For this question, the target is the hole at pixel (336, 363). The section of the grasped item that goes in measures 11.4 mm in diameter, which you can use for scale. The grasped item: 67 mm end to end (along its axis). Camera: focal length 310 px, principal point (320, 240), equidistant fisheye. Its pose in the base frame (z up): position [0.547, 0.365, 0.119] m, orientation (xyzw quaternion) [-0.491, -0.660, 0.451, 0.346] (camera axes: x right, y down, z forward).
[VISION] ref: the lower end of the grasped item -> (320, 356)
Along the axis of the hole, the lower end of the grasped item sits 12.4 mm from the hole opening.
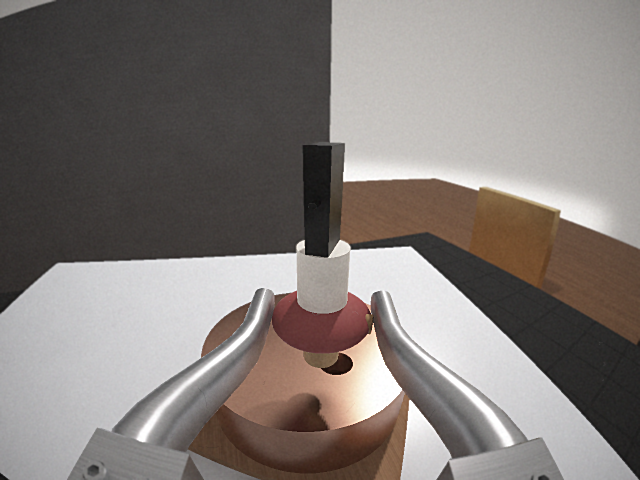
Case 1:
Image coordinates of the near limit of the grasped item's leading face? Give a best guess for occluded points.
(320, 368)
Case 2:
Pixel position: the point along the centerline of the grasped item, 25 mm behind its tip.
(322, 292)
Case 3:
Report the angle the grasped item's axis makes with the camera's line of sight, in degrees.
47
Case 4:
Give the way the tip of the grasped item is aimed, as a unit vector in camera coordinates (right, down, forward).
[-0.02, 0.93, 0.36]
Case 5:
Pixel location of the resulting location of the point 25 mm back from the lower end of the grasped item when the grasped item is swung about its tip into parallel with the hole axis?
(322, 292)
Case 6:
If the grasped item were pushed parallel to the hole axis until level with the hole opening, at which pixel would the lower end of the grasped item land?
(320, 381)
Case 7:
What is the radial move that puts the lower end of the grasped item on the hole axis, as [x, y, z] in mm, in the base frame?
[-11.2, 3.0, 0.0]
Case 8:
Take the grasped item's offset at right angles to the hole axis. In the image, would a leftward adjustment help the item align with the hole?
No
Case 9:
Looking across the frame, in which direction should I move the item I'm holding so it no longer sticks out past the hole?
To the right.
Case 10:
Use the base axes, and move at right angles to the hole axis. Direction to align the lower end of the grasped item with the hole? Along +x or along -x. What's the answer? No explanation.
-x
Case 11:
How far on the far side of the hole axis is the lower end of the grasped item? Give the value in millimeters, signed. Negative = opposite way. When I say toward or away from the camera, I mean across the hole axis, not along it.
-10
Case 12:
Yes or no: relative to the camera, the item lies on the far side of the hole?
No
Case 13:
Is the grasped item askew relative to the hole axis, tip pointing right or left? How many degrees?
0°
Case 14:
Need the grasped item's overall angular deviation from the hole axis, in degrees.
0
